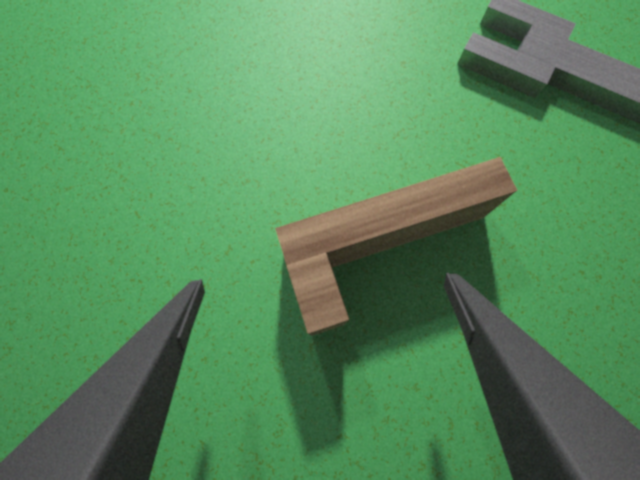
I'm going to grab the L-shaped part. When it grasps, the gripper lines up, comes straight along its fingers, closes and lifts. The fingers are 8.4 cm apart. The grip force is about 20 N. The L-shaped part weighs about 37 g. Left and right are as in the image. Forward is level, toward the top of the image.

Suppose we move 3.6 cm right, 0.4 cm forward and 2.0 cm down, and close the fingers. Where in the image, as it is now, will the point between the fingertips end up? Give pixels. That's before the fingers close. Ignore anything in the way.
(413, 280)

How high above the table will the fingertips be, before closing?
2.1 cm

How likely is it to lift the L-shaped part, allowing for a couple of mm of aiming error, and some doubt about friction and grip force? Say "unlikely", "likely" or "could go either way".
unlikely

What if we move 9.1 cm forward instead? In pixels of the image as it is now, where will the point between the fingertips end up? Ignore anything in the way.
(323, 65)

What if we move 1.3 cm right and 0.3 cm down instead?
(361, 283)

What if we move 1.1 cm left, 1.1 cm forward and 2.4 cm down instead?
(297, 267)

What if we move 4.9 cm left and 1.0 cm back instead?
(181, 310)

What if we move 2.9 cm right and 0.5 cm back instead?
(407, 296)

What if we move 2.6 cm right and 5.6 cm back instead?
(410, 463)
